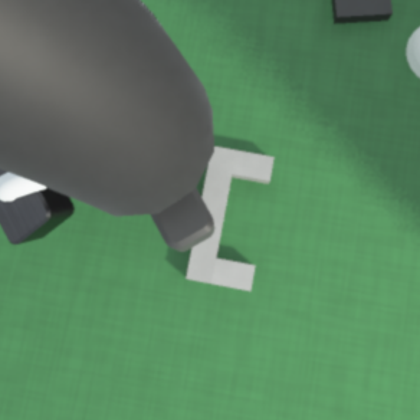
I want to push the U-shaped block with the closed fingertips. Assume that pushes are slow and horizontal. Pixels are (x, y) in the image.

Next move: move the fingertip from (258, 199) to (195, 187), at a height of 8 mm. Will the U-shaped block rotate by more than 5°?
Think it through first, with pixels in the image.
In the image, it goes mostly left.
The center of mass is at (223, 216).
The push's line passes above the center of mass.
Pushing left, above the center of mass, turns it counterclockwise.
Answer: Yes.
